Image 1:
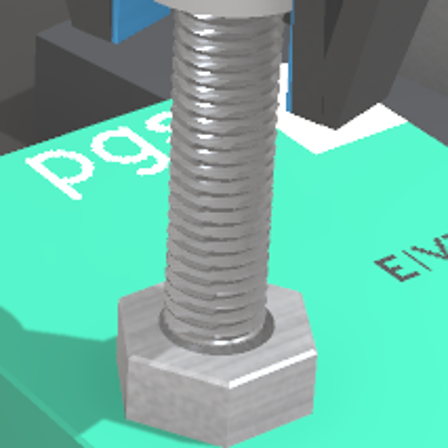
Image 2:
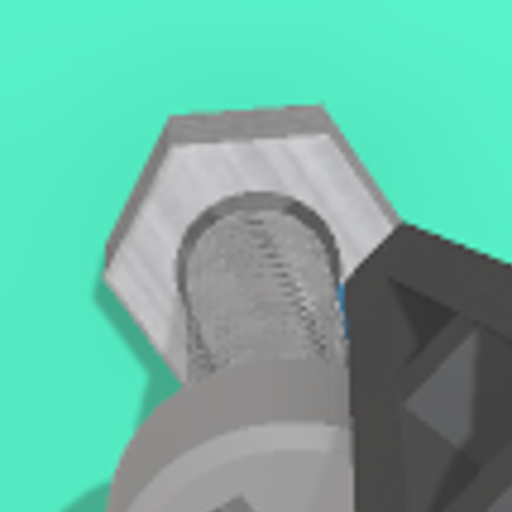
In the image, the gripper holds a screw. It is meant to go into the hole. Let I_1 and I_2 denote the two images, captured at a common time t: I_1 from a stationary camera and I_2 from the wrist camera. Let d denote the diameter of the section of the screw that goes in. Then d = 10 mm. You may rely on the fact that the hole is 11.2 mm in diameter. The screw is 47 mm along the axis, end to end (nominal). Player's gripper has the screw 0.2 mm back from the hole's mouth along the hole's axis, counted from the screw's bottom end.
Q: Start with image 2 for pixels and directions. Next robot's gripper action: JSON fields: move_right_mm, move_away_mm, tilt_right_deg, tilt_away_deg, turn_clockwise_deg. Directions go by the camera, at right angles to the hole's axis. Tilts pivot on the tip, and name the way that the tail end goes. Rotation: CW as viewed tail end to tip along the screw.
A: {"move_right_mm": 0.0, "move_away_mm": -0.2, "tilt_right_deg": 0, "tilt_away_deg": 0, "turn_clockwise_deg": 0}
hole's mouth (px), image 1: (216, 322)
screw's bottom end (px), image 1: (214, 320)
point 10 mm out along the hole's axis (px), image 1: (221, 234)
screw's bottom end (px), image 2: (258, 274)
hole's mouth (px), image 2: (258, 270)
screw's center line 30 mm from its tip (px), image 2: (277, 462)
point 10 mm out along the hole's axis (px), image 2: (264, 324)
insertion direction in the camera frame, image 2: [0.01, -0.35, 0.94]
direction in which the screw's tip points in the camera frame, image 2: [0.02, -0.36, 0.93]
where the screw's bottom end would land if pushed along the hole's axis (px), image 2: (257, 273)
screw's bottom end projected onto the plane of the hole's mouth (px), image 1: (214, 322)
